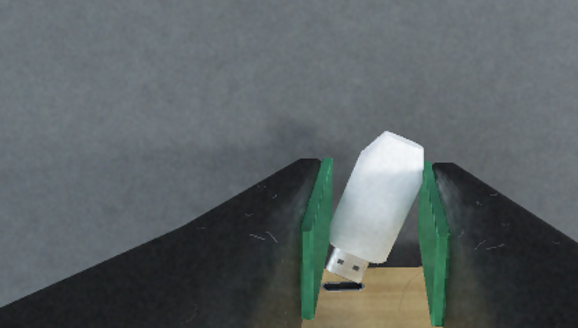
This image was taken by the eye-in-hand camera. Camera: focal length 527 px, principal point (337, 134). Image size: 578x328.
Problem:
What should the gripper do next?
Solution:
Swing the grasped connector's tail end 22° left and 2° towards the camera, pivoting on its tip. Twist it 7° counterclockwise, as seen from its tail end. Then push it straight in.

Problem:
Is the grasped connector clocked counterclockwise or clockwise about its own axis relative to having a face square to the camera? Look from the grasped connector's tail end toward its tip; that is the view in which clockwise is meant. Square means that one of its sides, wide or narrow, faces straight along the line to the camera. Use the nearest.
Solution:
Counterclockwise

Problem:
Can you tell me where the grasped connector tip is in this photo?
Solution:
(342, 275)

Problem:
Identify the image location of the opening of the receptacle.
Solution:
(342, 286)

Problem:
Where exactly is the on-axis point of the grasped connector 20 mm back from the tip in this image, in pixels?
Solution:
(378, 195)

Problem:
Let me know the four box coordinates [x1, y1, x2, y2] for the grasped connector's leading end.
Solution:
[325, 266, 359, 283]

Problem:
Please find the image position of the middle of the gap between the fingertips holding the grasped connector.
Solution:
(375, 194)

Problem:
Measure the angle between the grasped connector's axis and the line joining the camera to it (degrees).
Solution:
64

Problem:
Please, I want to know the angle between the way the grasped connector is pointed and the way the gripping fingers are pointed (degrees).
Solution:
94

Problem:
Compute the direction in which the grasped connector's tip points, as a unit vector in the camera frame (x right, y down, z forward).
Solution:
[-0.38, 0.90, 0.22]

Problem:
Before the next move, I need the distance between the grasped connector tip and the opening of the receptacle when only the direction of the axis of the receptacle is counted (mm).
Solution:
2.8

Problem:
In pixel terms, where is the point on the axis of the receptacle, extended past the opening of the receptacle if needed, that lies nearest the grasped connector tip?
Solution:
(343, 275)

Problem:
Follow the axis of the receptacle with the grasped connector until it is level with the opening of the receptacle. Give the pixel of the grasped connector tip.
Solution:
(342, 286)

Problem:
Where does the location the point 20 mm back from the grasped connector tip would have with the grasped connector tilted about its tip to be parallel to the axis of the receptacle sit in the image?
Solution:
(343, 190)
